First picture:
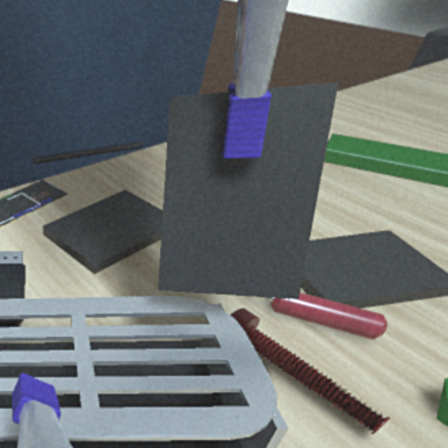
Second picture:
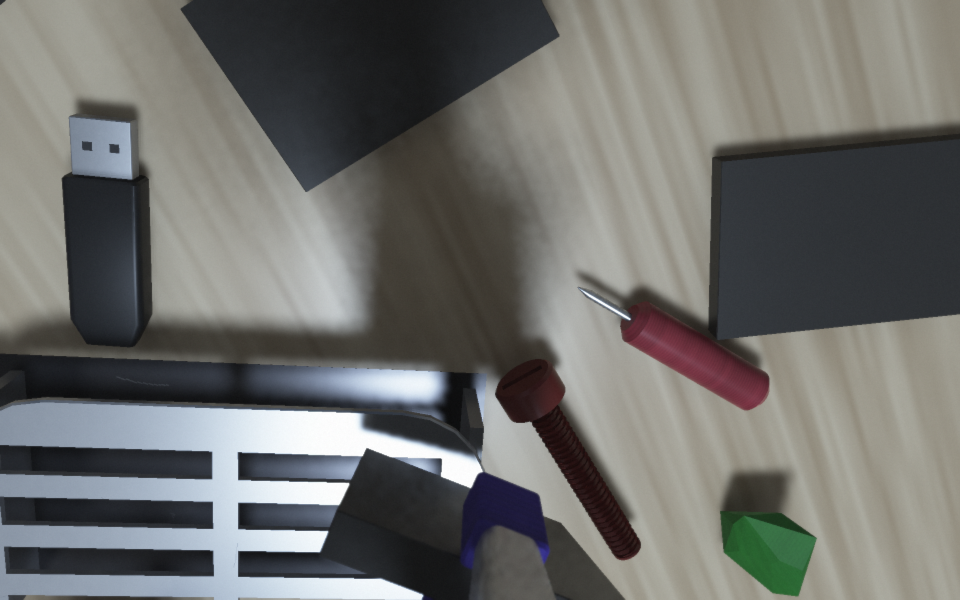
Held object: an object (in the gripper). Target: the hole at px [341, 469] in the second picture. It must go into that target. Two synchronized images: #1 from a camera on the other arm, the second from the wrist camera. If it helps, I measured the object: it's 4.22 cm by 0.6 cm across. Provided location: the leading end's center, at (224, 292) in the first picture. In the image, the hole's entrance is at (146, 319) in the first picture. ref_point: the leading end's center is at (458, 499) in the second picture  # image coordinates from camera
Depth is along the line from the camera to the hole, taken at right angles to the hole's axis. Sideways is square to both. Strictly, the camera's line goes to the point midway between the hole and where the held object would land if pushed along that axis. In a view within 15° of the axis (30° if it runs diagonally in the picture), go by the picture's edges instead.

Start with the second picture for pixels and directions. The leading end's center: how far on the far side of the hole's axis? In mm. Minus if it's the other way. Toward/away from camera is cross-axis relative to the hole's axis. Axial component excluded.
0.5

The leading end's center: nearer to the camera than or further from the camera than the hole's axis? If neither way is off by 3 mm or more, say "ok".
ok

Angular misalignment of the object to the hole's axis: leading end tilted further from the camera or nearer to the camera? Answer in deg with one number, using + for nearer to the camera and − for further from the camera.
-19

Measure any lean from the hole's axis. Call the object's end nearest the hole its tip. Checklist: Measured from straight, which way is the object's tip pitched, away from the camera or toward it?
The tip is pitched 19° away from the camera.

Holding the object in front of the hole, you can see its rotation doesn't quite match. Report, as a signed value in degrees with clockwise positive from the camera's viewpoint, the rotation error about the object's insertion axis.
+19 degrees

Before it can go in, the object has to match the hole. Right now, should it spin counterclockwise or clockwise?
counterclockwise

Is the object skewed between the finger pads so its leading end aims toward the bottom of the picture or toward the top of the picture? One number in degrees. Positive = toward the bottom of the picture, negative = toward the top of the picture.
13

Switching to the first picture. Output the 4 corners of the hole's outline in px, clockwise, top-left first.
(84, 314), (204, 311), (210, 324), (86, 326)

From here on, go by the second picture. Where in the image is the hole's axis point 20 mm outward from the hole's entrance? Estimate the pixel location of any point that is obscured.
(332, 519)

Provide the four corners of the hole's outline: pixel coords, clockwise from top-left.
(237, 452), (442, 458), (440, 485), (237, 480)

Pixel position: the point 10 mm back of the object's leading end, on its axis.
(461, 509)

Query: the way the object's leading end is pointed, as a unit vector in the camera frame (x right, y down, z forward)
[-0.08, 0.06, 0.99]

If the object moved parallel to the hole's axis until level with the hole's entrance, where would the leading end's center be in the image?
(455, 472)

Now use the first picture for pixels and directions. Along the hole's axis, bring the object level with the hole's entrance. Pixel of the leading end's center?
(215, 317)
